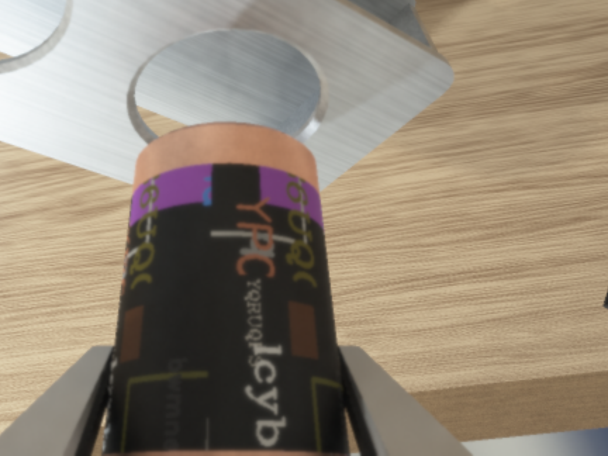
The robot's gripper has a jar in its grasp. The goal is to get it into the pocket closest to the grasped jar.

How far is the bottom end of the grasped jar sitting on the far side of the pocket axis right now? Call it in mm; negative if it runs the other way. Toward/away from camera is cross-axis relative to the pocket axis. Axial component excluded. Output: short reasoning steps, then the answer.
Leading end at (225, 164), pocket at (228, 106)
Gap along the axis ≈ 15.2 mm
Pushed straight in, it lands at (223, 122)
Its miss has a component of 14.9 px farther from the camera
Scale that way ≈ 2.31 px/mm
Offset = 14.9 / 2.31 = 6.5 mm
Answer: 6.5
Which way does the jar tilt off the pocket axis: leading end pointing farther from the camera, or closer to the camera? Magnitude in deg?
Closer, 10 deg
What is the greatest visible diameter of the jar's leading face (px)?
164 px
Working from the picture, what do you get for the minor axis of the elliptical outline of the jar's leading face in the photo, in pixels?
75 px
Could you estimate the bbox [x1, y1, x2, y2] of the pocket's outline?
[134, 35, 322, 164]
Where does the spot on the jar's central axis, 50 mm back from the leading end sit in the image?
(225, 376)
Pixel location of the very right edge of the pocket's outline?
(321, 101)
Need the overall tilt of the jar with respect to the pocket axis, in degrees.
11 deg
